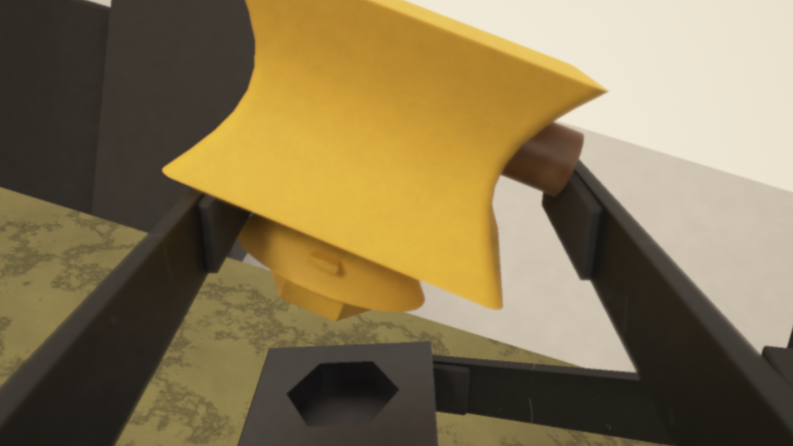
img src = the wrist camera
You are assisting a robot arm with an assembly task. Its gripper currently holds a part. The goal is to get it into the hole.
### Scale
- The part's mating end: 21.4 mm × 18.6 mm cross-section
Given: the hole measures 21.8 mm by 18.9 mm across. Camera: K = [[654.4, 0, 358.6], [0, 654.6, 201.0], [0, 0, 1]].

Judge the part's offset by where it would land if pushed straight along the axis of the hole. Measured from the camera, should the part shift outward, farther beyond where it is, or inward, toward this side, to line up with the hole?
Inward
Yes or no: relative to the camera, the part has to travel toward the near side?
Yes
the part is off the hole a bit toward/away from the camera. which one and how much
away, 6 mm
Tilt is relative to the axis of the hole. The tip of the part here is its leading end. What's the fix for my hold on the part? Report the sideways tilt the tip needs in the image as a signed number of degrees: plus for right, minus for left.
24.8°
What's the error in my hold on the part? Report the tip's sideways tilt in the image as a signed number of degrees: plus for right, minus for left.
-24.8°
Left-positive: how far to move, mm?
-2 mm
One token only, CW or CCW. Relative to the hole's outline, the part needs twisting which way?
CCW
